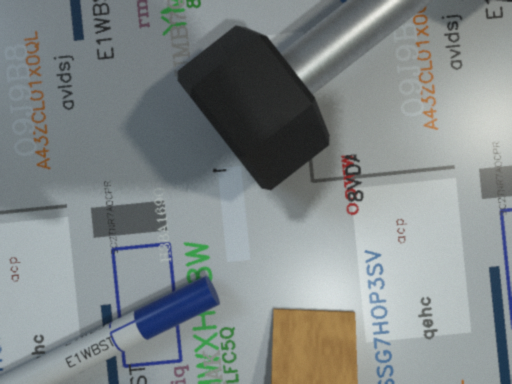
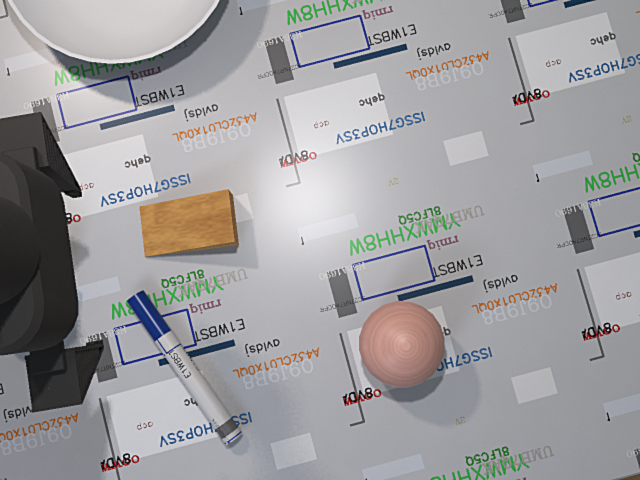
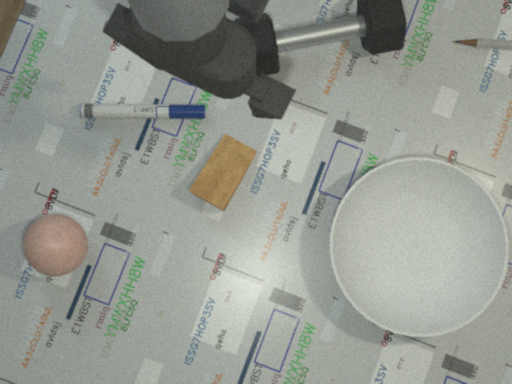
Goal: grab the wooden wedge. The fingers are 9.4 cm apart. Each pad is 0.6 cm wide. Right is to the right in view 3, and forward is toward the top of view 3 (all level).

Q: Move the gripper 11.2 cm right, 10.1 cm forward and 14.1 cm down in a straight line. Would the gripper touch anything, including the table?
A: Yes
